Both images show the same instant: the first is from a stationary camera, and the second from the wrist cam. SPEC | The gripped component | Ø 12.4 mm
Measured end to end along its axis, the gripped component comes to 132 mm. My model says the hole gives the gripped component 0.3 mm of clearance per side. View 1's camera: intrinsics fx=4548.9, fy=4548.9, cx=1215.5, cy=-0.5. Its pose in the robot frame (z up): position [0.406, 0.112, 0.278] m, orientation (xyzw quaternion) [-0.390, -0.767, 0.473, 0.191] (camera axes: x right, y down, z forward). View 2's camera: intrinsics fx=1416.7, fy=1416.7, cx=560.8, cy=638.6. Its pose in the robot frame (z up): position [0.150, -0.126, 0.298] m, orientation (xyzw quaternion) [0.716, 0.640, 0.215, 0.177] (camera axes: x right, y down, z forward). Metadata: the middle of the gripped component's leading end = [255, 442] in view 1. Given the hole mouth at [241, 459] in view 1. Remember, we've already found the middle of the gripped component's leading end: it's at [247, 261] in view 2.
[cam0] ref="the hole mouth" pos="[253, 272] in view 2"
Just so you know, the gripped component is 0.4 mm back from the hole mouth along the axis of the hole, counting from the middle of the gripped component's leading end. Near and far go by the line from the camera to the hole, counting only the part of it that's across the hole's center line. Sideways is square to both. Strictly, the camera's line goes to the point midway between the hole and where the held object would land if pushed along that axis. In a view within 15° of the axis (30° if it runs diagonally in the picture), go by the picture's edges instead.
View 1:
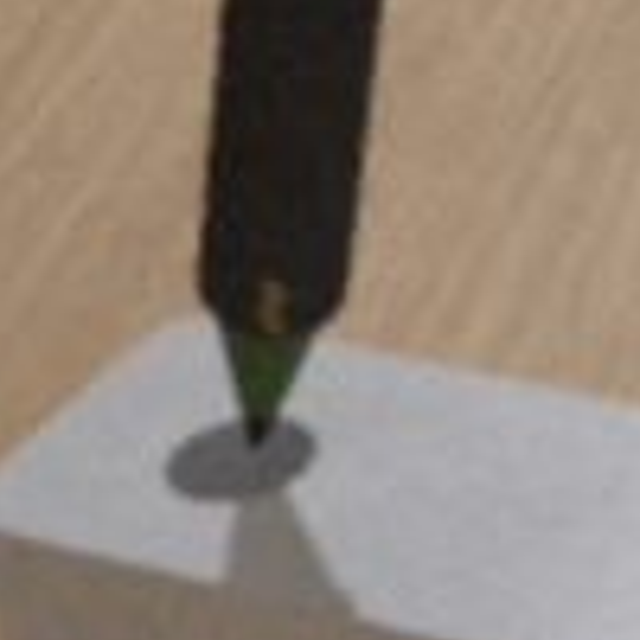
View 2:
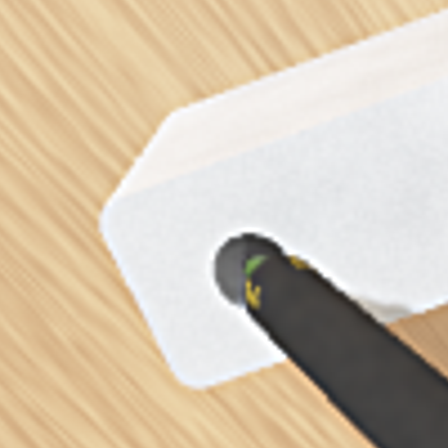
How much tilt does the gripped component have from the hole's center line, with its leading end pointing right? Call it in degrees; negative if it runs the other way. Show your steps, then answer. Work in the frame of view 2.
Leading end at [247, 261]
50 mm back along its center line: [348, 354]
If it were straight, that would be at [208, 375]
The difference has a component of 125.6 px right
At about 7.66 px/mm, that's 125.6 / 7.66 = 16.4 mm
Its rear end leans asin(16.4 / 50) = 19° that way, so its leading end points left
So: -19

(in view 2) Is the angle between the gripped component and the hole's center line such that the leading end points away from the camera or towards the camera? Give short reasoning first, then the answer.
Leading end at [247, 261]
50 mm back along its center line: [348, 354]
If it were straight, that would be at [208, 375]
The difference has a component of 59.0 px towards the camera
At about 6.94 px/mm, that's 59.0 / 6.94 = 8.5 mm
Its rear end leans asin(8.5 / 50) = 10° that way, so its leading end points away from the camera
So: away

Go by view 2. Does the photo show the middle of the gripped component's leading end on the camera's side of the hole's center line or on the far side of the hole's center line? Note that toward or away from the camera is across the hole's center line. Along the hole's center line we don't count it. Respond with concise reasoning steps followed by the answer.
View 2: leading end at [247, 261], hole at [253, 272]
View 1: leading end at [255, 442], hole at [241, 459]
Let g be the gap along the axis, d the offset away from view 2's camera, and s the offset to the right in view 2
s ≈ -1.3 mm
In view 2 it looks -1.4 mm out along the axis: 0.32 g + 0.95 d + 0.01 s = -1.4
In view 1 it looks 1.1 mm out along the axis: 0.84 g - 0.05 d - 0.53 s = 1.1
Solving: g = 0.4 mm, d = -1.6 mm
So: camera's side
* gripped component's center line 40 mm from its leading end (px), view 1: [290, 112]
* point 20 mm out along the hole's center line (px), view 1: [197, 258]
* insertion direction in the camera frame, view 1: [0.08, 0.87, 0.48]
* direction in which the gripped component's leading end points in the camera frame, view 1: [-0.21, 0.72, 0.67]
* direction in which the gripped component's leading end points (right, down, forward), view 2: [-0.44, -0.46, 0.77]
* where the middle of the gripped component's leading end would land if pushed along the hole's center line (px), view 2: [248, 261]
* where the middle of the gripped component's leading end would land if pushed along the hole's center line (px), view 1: [256, 446]

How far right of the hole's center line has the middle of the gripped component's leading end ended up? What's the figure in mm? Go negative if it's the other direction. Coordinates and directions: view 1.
1.4

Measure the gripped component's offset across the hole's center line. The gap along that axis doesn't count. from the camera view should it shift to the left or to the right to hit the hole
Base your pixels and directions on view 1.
to the left
